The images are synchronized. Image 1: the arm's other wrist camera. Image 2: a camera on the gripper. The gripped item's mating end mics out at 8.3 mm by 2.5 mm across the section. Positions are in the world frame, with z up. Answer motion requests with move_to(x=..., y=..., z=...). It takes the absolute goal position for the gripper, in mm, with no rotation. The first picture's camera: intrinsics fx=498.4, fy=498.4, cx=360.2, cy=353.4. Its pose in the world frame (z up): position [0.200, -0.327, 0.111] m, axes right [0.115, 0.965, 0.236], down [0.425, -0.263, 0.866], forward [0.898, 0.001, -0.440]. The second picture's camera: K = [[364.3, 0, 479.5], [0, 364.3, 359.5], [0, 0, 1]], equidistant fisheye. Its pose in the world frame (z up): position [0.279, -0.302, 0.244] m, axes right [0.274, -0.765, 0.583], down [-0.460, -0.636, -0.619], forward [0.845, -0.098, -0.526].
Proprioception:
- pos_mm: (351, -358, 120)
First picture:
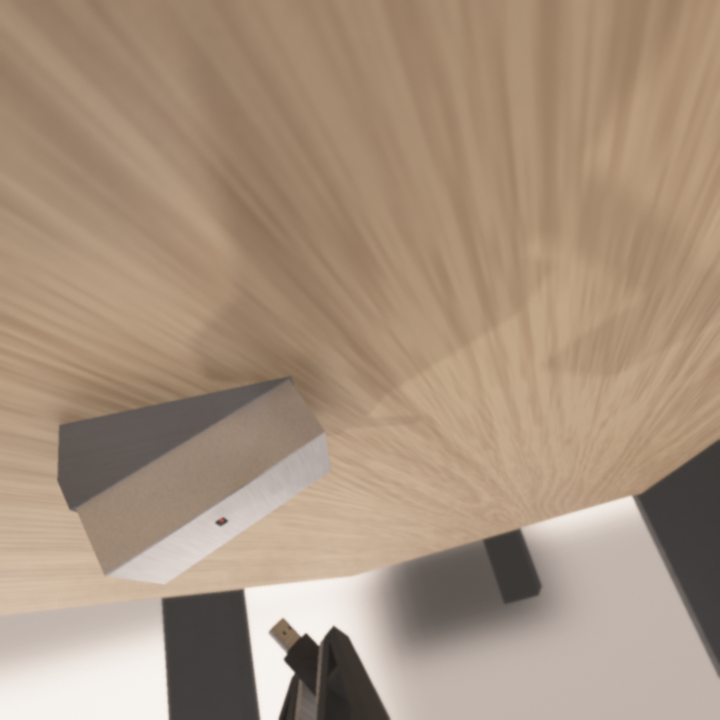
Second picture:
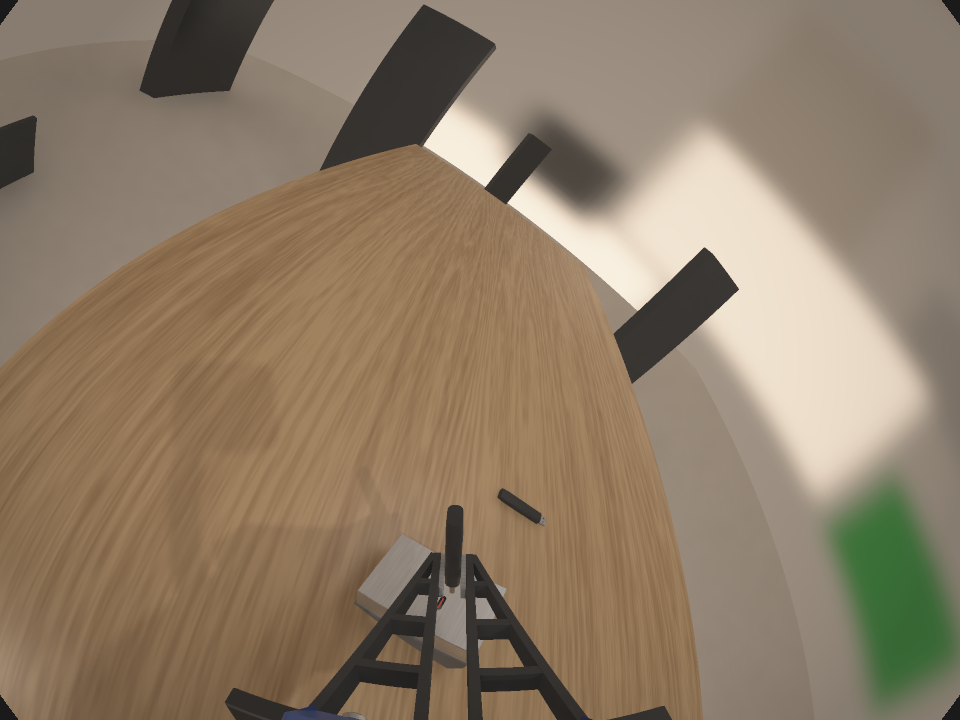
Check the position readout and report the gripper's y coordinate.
-358
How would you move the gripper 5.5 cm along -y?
move_to(x=351, y=-413, z=120)
